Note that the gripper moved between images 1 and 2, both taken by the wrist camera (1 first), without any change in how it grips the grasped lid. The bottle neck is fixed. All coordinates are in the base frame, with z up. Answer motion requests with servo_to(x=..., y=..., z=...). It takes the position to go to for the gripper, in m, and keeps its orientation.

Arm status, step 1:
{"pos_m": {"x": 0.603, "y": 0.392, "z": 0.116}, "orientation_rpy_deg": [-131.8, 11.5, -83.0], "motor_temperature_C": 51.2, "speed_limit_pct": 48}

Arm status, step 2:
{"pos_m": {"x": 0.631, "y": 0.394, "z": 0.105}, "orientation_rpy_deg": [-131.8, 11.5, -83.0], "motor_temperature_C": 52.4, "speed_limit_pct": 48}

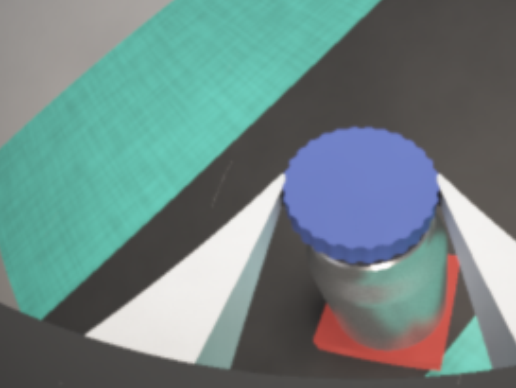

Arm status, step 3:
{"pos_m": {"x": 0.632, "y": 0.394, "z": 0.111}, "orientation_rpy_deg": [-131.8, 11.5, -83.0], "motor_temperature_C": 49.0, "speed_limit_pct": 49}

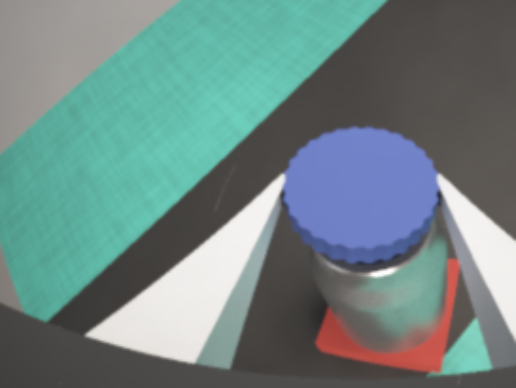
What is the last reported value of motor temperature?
49.0 C
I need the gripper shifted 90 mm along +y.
servo_to(x=0.632, y=0.484, z=0.111)
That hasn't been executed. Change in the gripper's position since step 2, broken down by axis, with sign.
{"x": 0.001, "y": 0.000, "z": 0.006}
